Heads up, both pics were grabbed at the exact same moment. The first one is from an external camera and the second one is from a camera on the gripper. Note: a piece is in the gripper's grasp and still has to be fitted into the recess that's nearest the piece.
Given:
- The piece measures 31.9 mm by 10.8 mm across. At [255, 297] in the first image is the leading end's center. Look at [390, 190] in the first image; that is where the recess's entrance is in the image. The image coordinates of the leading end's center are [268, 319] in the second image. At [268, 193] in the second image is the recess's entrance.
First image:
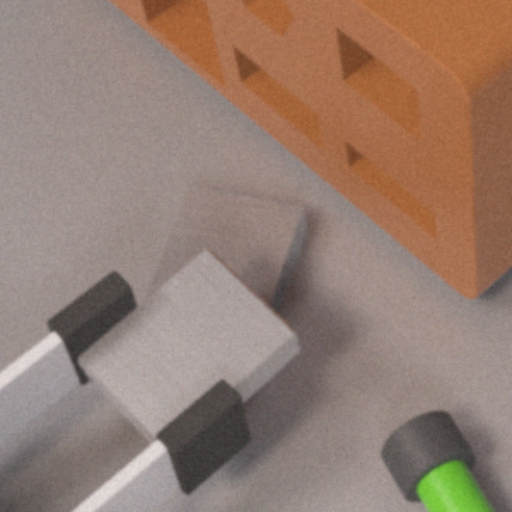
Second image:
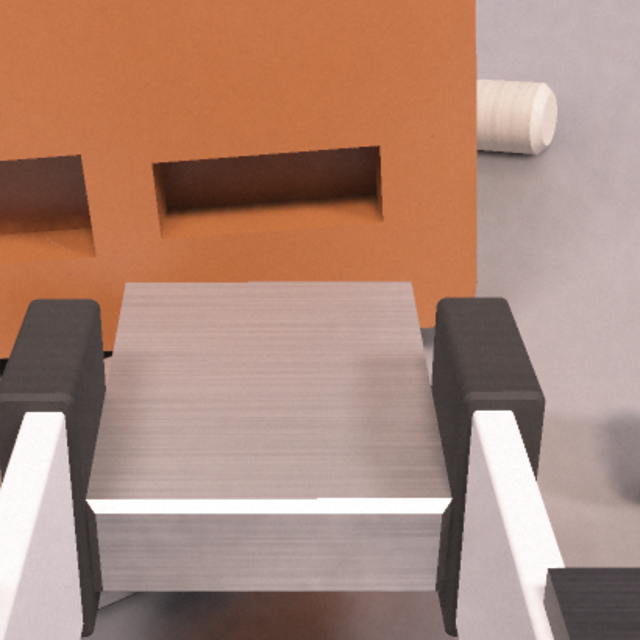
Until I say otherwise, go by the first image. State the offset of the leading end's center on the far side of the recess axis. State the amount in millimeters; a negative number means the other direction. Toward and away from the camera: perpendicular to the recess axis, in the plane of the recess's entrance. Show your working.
The first image: leading end at [255, 297], recess at [390, 190]
The second image: leading end at [268, 319], recess at [268, 193]
Let g be the gap along the axis, d the offset away from the first image's camera, and s the offset downward in the first image
s ≈ -0.6 mm
In the first image it looks 41.5 mm out along the axis: 0.93 g + 0.36 d = 41.5
In the second image it looks 14.4 mm out along the axis: 0.35 g + 0.85 d + 0.39 s = 14.4
Solving: g = 45.2 mm, d = -1.4 mm
Answer: -1.4
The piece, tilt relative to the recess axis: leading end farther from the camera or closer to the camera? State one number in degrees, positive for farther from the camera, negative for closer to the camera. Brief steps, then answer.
Leading end at [255, 297]
30 mm back along its center line: [158, 382]
If it were straight, that would be at [156, 378]
The difference has a component of 2.0 px farther from the camera
At about 0.79 px/mm, that's 2.0 / 0.79 = 2.5 mm
Its rear end leans asin(2.5 / 30) = 5° that way, so its leading end points closer to the camera
Answer: -5
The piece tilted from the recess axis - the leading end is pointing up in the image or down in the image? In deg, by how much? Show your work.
Leading end at [255, 297]
30 mm back along its center line: [158, 382]
If it were straight, that would be at [156, 378]
The difference has a component of 4.7 px down in the image
At about 4.28 px/mm, that's 4.7 / 4.28 = 1.1 mm
Its rear end leans asin(1.1 / 30) = 2° that way, so its leading end points up in the image
Answer: 2° up
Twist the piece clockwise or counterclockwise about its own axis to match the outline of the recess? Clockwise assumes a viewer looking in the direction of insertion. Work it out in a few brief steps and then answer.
Across its leading end, its midline runs from [215, 258] to [297, 337]
Matched to the recess, that would run from [215, 260] to [296, 335]
So it's rolled about 4° clockwise
Answer: counterclockwise
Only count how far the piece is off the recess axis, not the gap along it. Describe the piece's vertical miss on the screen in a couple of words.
Too far up
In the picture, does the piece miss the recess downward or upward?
It misses upward in the picture.
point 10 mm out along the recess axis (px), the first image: [362, 213]
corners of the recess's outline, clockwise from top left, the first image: [345, 140], [435, 213], [437, 239], [349, 167]
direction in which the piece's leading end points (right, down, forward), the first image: [0.69, -0.62, 0.37]
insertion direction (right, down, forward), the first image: [0.69, -0.57, 0.45]
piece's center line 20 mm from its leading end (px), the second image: [268, 420]
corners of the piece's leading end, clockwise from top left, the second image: [134, 285], [402, 284], [398, 352], [139, 353]
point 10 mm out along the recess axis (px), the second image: [268, 218]
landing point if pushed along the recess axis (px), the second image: [267, 184]
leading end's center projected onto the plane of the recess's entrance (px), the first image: [390, 187]
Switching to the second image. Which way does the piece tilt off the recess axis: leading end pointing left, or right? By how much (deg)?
0°
